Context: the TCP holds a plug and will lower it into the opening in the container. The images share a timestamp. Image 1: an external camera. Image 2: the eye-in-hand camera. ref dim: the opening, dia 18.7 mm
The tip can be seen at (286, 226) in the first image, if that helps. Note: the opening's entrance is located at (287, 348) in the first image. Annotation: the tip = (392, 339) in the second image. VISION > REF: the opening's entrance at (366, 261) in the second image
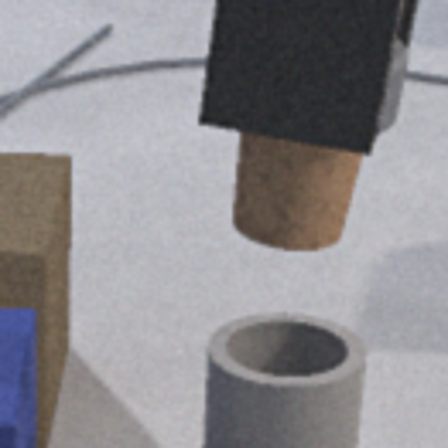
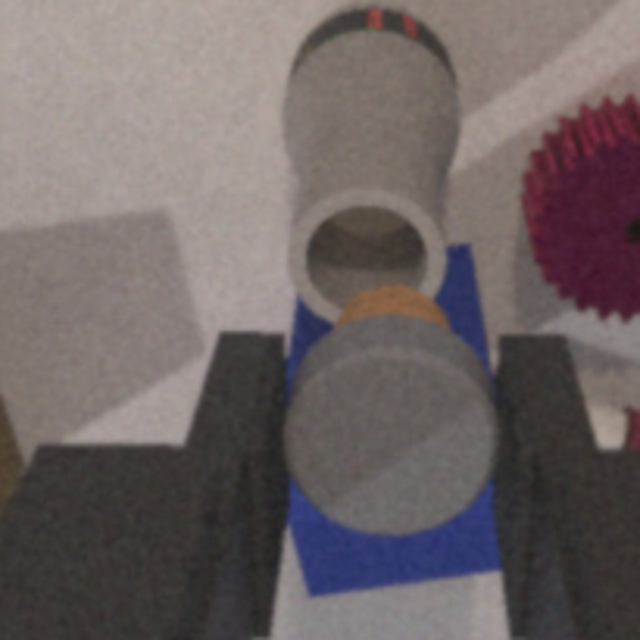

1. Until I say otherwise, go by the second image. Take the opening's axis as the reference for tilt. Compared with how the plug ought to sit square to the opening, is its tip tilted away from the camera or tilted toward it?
Away from the camera
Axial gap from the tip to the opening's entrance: 21.8 mm
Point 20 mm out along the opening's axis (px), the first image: (296, 228)
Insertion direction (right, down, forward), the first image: [0.01, 0.84, 0.55]
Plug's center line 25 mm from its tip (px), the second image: (391, 431)
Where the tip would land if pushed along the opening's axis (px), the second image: (391, 266)
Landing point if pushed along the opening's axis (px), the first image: (277, 358)

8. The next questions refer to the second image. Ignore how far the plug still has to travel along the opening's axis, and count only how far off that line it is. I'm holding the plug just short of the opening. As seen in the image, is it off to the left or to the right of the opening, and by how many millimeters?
To the right, 3.8 mm
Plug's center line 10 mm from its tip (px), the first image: (297, 163)
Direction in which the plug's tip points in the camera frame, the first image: [-0.08, 0.82, 0.56]
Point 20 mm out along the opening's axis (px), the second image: (364, 327)
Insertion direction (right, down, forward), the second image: [0.00, -0.45, 0.89]

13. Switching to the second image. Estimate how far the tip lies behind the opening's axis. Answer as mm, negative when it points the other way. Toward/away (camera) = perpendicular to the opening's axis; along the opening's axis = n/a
+0.8

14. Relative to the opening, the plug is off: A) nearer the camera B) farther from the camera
B
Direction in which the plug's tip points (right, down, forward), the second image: [0.01, -0.37, 0.93]

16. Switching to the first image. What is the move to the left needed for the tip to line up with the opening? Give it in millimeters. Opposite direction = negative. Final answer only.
-1.3

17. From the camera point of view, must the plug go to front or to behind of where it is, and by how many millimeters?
To behind, 3.7 mm

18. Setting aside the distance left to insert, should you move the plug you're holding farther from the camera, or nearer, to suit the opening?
Farther
